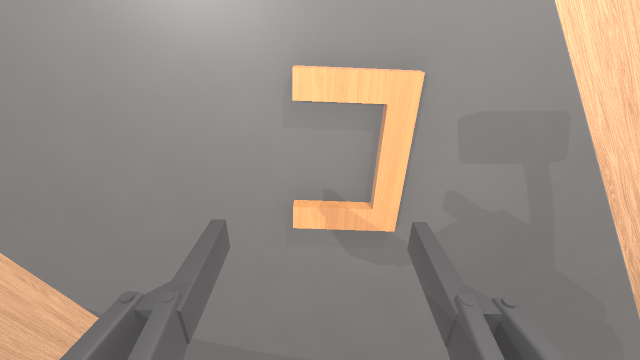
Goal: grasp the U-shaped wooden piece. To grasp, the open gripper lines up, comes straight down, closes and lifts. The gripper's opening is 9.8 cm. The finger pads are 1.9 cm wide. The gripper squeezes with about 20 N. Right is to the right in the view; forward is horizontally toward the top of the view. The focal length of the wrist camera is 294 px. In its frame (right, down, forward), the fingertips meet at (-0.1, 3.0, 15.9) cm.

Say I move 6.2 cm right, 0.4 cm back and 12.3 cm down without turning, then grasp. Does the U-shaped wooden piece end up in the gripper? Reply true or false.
true
